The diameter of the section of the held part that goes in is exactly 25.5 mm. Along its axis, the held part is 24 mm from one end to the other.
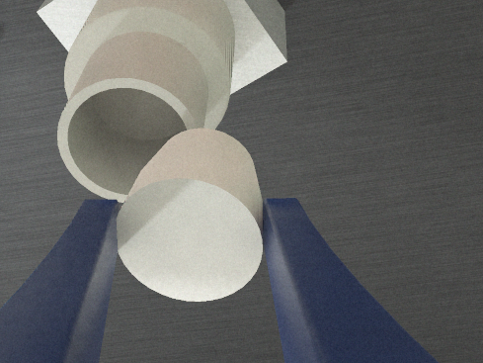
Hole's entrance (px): (128, 143)
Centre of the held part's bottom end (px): (205, 171)
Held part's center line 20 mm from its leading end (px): (190, 230)
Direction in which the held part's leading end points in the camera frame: [0.15, -0.43, 0.89]
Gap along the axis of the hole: 0.32 cm
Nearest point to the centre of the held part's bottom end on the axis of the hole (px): (125, 151)
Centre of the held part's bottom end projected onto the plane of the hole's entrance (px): (206, 163)
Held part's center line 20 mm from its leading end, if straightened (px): (197, 230)
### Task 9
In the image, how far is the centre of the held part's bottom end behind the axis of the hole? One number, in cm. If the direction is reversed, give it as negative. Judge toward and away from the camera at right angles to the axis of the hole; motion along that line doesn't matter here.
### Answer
0.08
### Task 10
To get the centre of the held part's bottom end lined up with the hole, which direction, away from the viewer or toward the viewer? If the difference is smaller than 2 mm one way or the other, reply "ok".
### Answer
ok
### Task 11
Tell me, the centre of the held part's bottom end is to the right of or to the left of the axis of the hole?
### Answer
Right
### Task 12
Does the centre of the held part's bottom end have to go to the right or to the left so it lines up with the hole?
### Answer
Left
